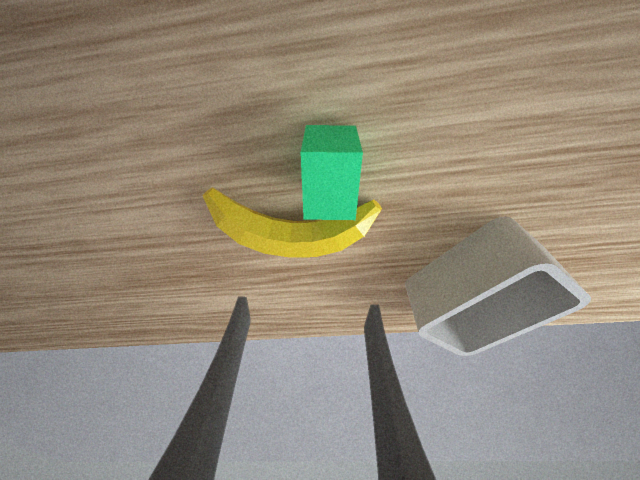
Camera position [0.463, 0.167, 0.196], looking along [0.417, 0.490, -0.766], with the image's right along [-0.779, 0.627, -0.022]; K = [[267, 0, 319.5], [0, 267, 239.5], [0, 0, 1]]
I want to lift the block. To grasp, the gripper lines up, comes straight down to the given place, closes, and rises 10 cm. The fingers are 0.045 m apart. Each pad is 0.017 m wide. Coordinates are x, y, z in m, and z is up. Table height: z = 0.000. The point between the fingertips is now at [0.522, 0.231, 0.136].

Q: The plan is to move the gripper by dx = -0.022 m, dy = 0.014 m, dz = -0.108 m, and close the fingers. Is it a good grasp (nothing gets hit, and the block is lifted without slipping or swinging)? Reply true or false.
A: false
